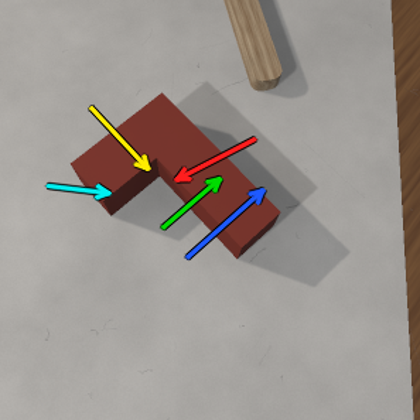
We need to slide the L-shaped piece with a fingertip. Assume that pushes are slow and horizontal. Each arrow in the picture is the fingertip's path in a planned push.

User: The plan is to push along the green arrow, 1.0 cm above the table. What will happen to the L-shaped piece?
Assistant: It slides, and turns counterclockwise by about 20° (seen from above).
